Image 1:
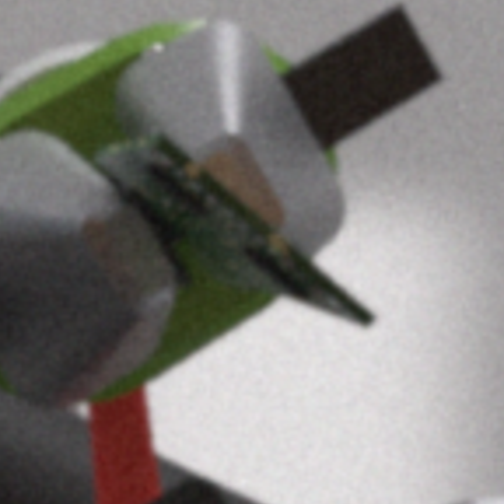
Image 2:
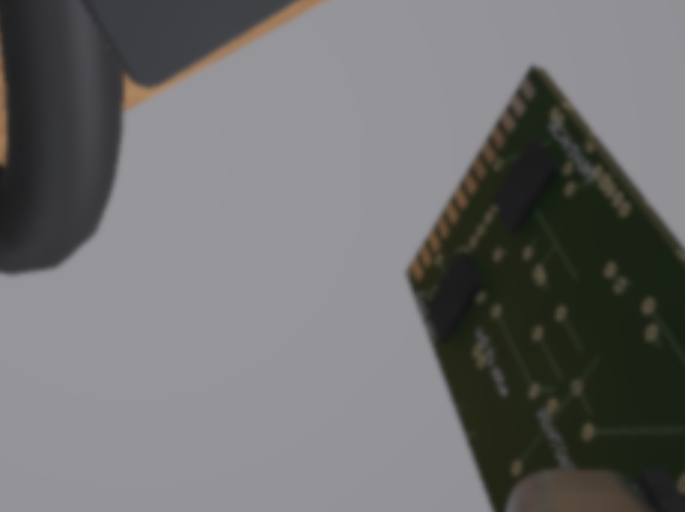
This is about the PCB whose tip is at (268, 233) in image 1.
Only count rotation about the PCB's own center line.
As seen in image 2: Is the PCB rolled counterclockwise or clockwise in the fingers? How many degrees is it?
clockwise, 19 degrees
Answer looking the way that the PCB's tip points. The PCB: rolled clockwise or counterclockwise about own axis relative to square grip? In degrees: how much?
clockwise, 19 degrees
